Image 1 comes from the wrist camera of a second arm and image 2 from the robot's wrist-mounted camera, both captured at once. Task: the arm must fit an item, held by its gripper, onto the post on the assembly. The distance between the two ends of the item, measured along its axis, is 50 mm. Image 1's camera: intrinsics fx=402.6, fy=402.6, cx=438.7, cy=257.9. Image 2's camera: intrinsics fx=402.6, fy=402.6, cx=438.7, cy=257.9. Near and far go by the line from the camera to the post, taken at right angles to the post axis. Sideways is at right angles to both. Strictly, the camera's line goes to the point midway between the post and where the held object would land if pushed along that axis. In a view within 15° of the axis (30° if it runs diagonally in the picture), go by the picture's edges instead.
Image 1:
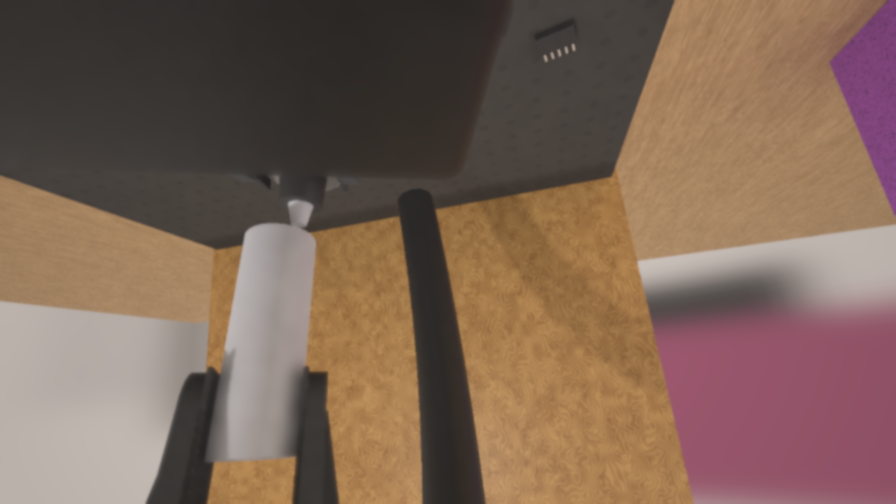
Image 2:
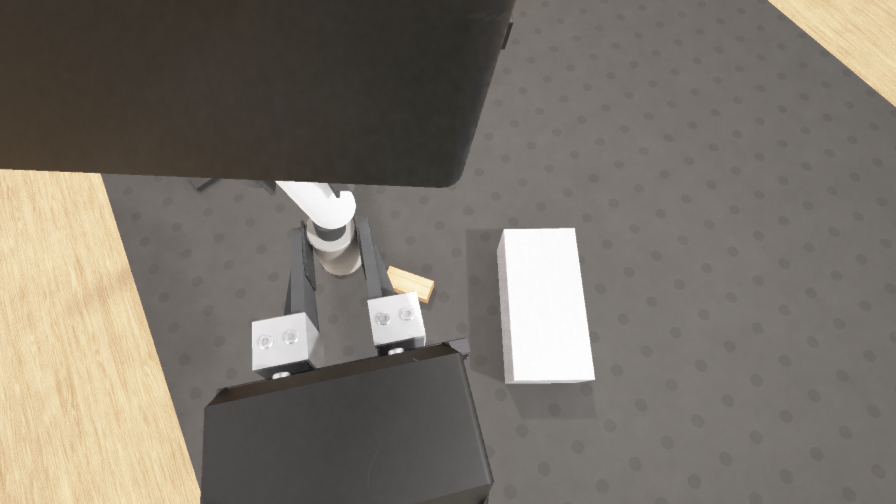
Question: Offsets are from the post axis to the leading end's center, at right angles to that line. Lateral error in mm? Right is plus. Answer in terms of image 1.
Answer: -4 mm
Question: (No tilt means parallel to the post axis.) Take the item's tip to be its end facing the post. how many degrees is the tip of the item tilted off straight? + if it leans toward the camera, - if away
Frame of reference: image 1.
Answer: -11.5°
